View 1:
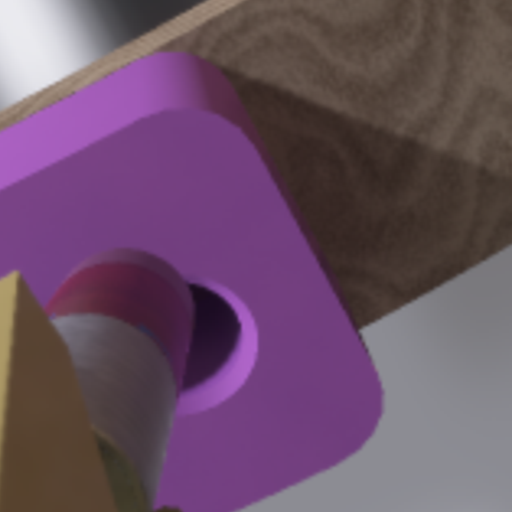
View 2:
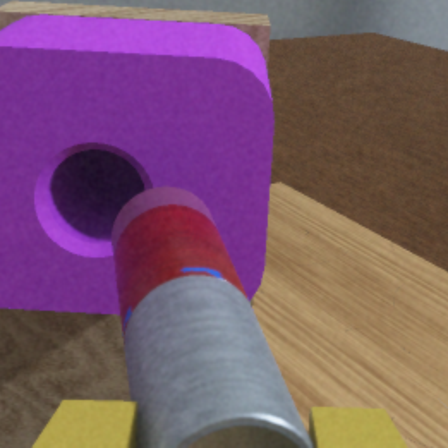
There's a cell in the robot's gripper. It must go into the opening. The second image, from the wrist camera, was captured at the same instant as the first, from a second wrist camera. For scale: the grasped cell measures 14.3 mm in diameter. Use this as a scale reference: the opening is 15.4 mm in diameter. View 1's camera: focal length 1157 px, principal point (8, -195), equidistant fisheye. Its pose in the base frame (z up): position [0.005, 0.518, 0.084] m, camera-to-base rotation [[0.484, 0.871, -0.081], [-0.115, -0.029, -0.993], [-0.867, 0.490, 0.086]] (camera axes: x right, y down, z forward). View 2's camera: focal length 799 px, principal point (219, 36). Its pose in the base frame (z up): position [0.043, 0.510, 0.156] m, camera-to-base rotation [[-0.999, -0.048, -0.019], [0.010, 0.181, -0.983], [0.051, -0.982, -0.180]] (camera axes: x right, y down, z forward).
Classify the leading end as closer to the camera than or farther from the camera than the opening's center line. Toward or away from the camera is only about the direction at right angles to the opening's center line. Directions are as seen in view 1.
Closer

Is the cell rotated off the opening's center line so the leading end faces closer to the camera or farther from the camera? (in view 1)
Farther

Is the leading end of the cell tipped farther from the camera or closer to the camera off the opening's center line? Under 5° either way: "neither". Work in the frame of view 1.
Farther
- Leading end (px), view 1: (125, 313)
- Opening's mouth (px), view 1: (176, 347)
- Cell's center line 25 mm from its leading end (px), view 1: (90, 390)
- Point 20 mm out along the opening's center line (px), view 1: (183, 434)
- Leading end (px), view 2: (163, 234)
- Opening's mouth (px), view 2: (94, 200)
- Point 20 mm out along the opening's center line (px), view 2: (68, 260)
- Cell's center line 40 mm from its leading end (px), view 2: (213, 418)
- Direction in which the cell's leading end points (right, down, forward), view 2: [-0.18, -0.17, 0.97]
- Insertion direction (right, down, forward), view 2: [0.02, -0.18, 0.98]
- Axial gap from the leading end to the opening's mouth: 11.8 mm
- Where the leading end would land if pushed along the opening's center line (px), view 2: (169, 201)
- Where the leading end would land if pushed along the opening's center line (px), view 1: (125, 270)
